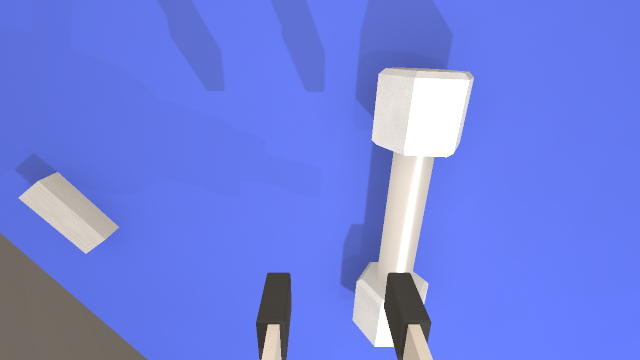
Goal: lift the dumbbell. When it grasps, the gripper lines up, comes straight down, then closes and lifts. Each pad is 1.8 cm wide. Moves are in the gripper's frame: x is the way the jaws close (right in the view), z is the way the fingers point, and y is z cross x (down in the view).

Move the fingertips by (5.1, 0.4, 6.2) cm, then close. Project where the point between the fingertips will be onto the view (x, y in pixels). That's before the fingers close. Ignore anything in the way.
(410, 225)

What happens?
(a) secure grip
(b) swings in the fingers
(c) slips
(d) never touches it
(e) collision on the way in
c

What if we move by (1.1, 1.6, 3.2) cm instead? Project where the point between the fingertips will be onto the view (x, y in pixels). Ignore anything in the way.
(353, 271)

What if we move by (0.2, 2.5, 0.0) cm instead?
(340, 331)

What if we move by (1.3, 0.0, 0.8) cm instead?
(364, 278)

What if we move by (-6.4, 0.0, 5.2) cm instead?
(227, 228)

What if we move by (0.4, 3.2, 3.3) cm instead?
(339, 292)

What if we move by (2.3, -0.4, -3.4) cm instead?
(413, 354)

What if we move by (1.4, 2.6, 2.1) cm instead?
(360, 300)

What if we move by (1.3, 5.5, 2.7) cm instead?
(353, 330)
